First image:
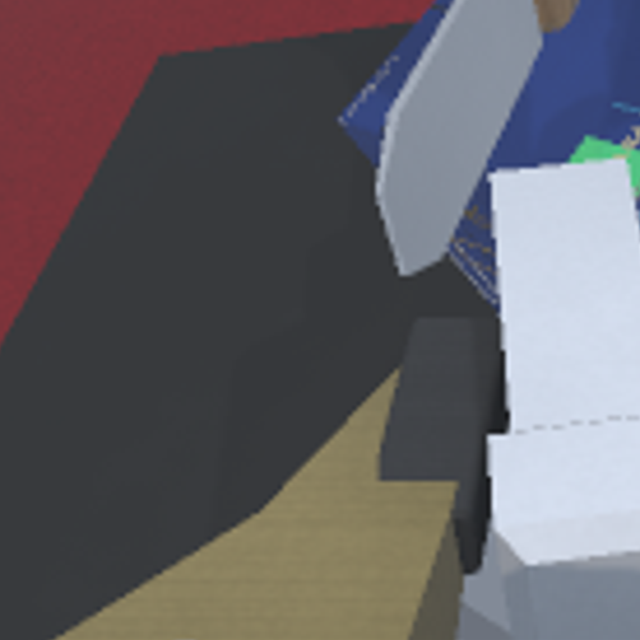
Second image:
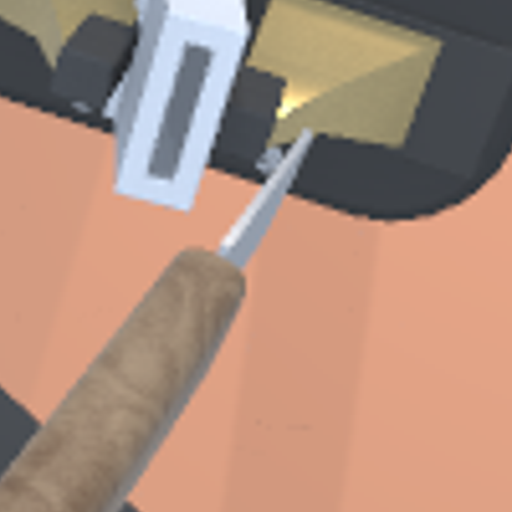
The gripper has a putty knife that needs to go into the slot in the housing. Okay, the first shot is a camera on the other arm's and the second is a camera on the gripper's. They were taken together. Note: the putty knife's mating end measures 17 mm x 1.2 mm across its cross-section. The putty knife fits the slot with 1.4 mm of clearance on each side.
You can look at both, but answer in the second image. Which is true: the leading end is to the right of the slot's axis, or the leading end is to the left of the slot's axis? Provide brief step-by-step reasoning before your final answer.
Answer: Leading end at (294, 169), slot at (179, 115)
Gap along the axis ≈ 11.1 mm
Pushed straight in, it lands at (288, 140)
Its miss has a component of 105.0 px to the right
Scale that way ≈ 7.07 px/mm
Offset = 105.0 / 7.07 = 14.9 mm
Answer: right

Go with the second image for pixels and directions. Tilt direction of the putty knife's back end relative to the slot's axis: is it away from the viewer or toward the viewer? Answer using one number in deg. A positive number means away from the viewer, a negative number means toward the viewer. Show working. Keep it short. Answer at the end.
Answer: Leading end at (294, 169)
50 mm back along its center line: (203, 298)
If it were straight, that would be at (328, 333)
The difference has a component of 45.8 px toward the viewer
At about 7.88 px/mm, that's 45.8 / 7.88 = 5.8 mm
Its back end leans asin(5.8 / 50) = 7° that way, so its leading end points away from the viewer
Answer: -7

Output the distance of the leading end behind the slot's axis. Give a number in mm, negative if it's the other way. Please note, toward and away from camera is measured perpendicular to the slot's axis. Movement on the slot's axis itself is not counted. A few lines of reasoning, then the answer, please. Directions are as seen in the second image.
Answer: The second image: leading end at (294, 169), slot at (179, 115)
The first image: leading end at (391, 234), slot at (571, 290)
Let g be the gap along the axis, d the offset away from the second image's camera, and s the offset to the right in the second image
s ≈ 14.8 mm
In the second image it looks 8.6 mm out along the axis: 0.34 g + 0.94 d - 0.08 s = 8.6
In the first image it looks 7.6 mm out along the axis: 0.6 g - 0.71 d + 0.36 s = 7.6
Solving: g = 11.3 mm, d = 6.3 mm
Answer: +6.3

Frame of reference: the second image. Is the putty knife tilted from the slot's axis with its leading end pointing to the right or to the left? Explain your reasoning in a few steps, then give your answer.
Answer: Leading end at (294, 169)
50 mm back along its center line: (203, 298)
If it were straight, that would be at (328, 333)
The difference has a component of 118.4 px to the left
At about 8.78 px/mm, that's 118.4 / 8.78 = 13.5 mm
Its back end leans asin(13.5 / 50) = 16° that way, so its leading end points to the right
Answer: right

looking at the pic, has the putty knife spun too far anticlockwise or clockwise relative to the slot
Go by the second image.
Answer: clockwise

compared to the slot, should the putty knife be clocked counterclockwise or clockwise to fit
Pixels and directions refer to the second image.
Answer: counterclockwise
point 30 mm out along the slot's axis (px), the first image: (547, 119)
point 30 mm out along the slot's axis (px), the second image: (185, 197)
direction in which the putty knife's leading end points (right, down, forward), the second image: [0.31, -0.50, 0.81]
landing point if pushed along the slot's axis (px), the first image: (391, 305)

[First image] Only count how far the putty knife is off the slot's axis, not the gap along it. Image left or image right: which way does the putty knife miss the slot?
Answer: Image left

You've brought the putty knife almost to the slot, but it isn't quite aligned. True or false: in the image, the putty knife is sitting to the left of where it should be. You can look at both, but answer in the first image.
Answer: True
